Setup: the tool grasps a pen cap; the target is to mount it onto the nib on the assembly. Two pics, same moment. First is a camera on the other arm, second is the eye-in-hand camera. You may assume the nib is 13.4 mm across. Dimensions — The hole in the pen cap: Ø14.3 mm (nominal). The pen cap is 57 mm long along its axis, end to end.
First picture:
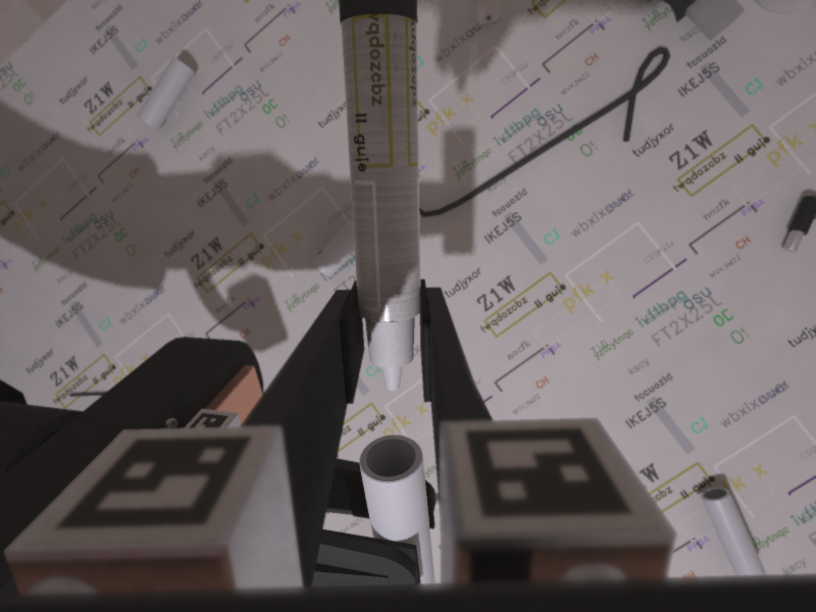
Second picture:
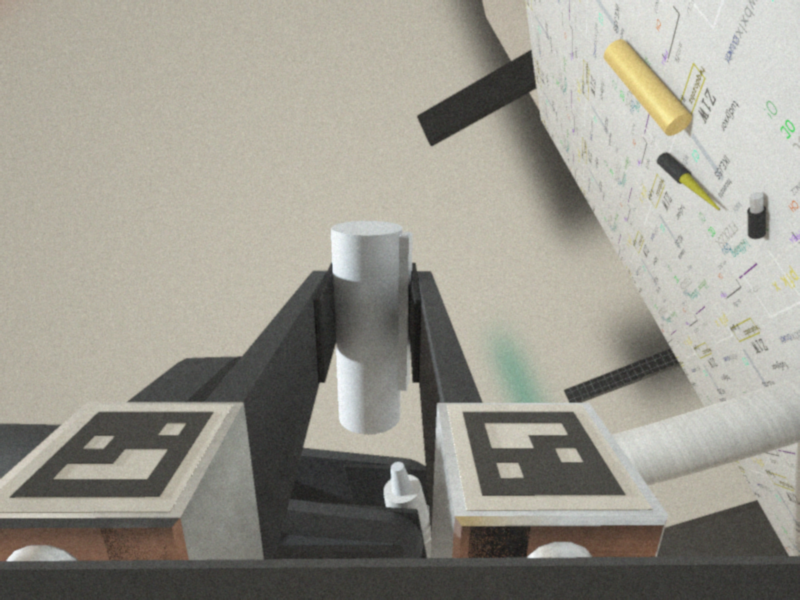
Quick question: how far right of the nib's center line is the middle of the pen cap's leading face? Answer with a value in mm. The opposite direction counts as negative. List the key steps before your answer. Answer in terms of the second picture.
Leading end at x=370, y=416, nib at x=397, y=466
Gap along the axis ≈ 19.9 mm
Pushed straight on, it lands at x=382, y=468
Its miss has a component of 14.6 px left
Scale that way ≈ 3.2 px/mm
Offset = 14.6 / 3.2 = 4.6 mm
Answer: -4.6
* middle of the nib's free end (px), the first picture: x=392, y=387
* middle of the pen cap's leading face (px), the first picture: x=390, y=456
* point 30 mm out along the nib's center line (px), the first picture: x=395, y=476
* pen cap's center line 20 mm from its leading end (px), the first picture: x=397, y=504
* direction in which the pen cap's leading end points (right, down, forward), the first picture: [-0.08, -0.87, -0.48]
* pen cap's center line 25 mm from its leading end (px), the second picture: x=368, y=340
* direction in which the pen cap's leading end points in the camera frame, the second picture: [-0.01, 0.94, 0.35]
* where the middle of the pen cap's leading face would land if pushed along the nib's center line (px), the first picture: x=388, y=395
